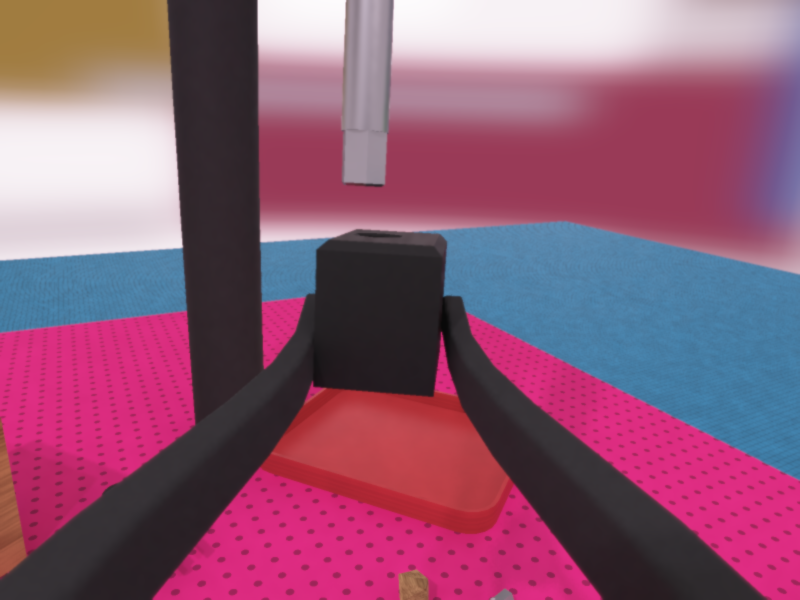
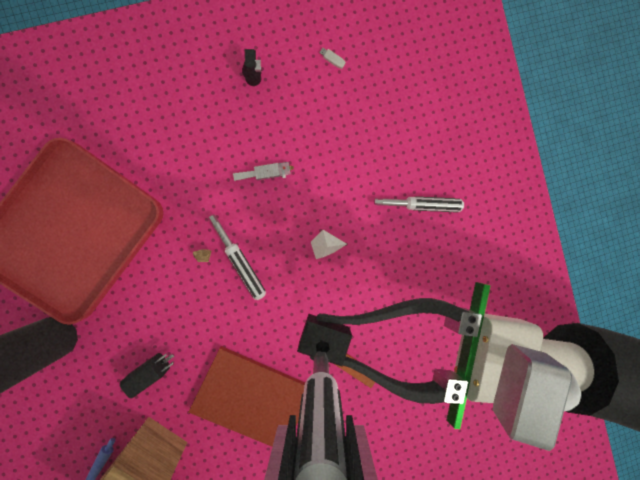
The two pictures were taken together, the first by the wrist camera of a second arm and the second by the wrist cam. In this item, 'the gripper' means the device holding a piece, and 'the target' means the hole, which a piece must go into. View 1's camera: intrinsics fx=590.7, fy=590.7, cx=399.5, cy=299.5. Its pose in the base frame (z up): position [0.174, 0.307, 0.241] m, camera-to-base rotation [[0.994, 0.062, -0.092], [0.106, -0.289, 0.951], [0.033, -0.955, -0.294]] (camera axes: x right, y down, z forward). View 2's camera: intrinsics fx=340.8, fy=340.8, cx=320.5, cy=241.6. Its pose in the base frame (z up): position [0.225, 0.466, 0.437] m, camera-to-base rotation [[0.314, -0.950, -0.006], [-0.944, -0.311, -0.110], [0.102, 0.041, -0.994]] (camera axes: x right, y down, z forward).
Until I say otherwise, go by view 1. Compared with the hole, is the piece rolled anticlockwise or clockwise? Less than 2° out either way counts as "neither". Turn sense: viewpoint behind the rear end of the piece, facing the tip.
anticlockwise

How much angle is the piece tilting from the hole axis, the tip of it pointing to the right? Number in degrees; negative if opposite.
0

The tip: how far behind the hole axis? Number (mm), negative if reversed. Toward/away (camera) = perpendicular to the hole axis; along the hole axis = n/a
0.4

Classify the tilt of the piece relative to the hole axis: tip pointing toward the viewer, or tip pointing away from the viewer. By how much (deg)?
0°

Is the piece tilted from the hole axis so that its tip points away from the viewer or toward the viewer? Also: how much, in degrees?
0°
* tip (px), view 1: (362, 186)
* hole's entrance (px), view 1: (378, 235)
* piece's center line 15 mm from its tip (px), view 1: (366, 104)
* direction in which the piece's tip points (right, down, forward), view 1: [-0.05, 0.98, 0.19]
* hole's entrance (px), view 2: (322, 347)
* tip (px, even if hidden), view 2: (321, 357)
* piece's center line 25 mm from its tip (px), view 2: (321, 373)
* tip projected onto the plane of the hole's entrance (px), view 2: (321, 352)
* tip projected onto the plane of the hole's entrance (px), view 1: (361, 234)
